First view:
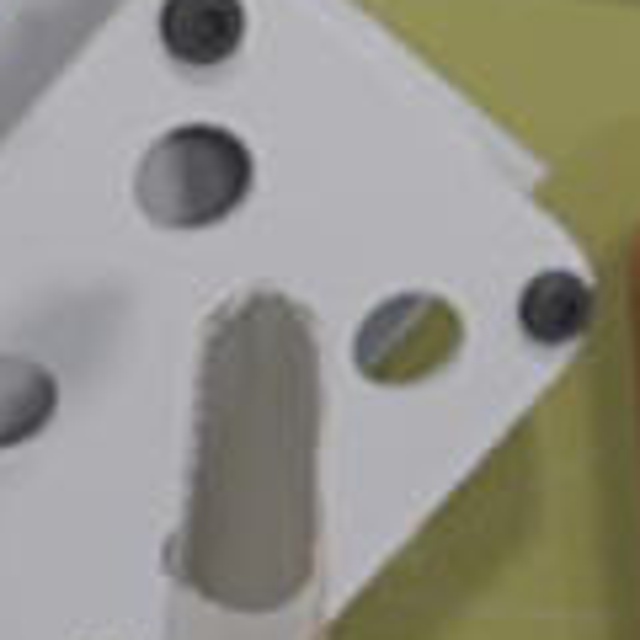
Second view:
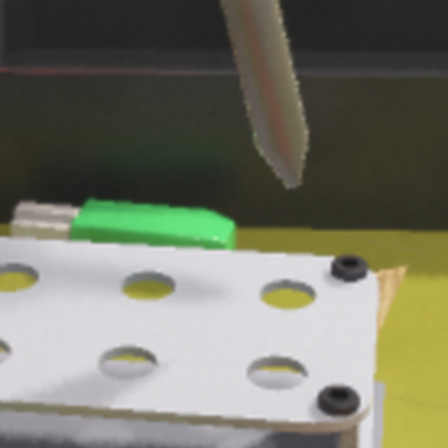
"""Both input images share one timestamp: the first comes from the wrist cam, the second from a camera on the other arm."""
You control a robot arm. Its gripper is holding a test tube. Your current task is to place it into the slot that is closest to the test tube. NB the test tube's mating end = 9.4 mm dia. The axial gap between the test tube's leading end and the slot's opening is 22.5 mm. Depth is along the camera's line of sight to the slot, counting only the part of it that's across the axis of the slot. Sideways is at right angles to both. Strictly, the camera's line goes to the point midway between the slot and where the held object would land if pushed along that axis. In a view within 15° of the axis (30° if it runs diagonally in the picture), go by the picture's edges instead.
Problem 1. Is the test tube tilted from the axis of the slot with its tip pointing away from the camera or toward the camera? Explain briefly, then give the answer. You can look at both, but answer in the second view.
If it were straight, the test tube would be seen about 62° from end-on
It's seen about 73° from end-on
Its tail end leans 73 - 62 = 11° away from the camera, so its tip points toward the camera
Final answer: Toward

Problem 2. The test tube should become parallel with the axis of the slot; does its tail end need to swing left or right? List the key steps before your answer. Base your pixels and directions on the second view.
Tip at (293, 186)
30 mm back along its center line: (255, 24)
If it were straight, that would be at (296, 29)
The difference has a component of 41.4 px left
At about 5.85 px/mm, that's 41.4 / 5.85 = 7.1 mm
Its tail end leans asin(7.1 / 30) = 14° that way, so its tip points right
Final answer: Right

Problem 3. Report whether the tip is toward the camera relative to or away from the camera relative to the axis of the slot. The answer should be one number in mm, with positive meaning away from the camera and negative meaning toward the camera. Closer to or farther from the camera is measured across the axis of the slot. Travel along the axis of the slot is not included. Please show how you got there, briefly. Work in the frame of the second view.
The second view: tip at (293, 186), slot at (287, 294)
The first view: tip at (268, 290), slot at (195, 181)
Let g be the gap along the axis, d the offset away from the second view's camera, and s the offset to the right in the second view
s ≈ 0.6 mm
In the second view it looks 19.1 mm out along the axis: 0.86 g + 0.52 d = 19.1
In the first view it looks 9.6 mm out along the axis: 0.43 g - 0.82 d - 0.37 s = 9.6
Solving: g = 22.4 mm, d = -0.3 mm
Final answer: -0.3

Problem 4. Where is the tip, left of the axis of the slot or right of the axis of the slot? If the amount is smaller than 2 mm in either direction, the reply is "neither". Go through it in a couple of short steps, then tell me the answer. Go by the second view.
Tip at (293, 186), slot at (287, 294)
Gap along the axis ≈ 22.5 mm
Pushed straight in, it lands at (290, 295)
Its miss has a component of 3.4 px right
Scale that way ≈ 5.53 px/mm
Offset = 3.4 / 5.53 = 0.6 mm
Final answer: neither
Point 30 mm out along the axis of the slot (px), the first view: (287, 340)
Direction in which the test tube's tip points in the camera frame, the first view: [0.01, -0.43, 0.90]
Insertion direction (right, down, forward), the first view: [-0.27, -0.35, 0.90]
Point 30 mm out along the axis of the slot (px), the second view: (290, 147)
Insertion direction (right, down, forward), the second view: [0.03, 0.91, 0.42]
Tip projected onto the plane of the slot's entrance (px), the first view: (201, 177)
